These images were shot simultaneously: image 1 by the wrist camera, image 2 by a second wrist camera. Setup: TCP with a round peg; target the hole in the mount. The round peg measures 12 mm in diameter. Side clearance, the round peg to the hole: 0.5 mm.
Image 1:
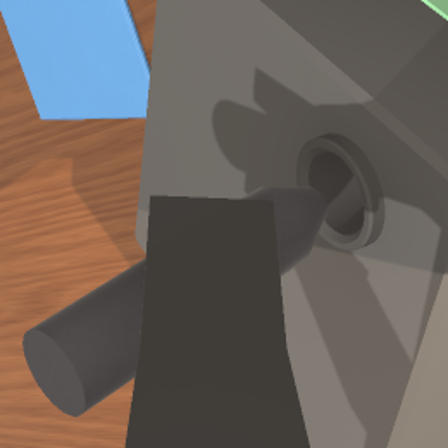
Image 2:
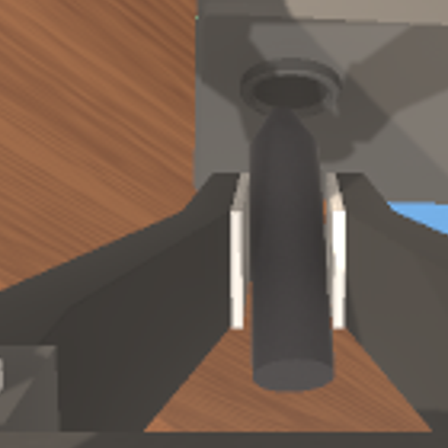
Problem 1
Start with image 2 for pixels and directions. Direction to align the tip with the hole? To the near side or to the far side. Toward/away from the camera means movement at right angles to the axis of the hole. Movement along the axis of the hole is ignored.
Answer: far side
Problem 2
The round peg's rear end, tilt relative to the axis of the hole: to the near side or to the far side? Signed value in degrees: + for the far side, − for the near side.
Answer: -10.4
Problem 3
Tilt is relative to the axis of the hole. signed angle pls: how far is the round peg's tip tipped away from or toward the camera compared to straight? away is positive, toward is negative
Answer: +10.4°
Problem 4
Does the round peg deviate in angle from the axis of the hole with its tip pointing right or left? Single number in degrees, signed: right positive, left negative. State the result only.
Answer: -2.2
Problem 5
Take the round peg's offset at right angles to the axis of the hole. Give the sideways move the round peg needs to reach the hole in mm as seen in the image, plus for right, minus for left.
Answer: +1.5 mm
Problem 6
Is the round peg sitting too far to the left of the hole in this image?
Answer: Yes
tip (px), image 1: (313, 203)
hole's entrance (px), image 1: (331, 195)
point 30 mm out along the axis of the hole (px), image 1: (158, 264)
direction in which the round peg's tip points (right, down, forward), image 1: [0.71, -0.40, 0.57]
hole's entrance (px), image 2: (290, 96)
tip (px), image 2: (282, 116)
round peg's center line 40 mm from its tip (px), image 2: (291, 329)
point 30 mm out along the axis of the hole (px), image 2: (290, 259)
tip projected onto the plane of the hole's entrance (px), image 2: (282, 92)
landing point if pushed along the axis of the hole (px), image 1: (338, 193)
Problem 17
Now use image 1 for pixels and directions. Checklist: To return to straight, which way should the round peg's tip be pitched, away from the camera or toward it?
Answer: The tip should be pitched 5.6° toward the camera.
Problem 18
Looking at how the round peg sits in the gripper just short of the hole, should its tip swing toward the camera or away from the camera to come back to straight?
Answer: Its tip should swing 5.6° toward the camera.
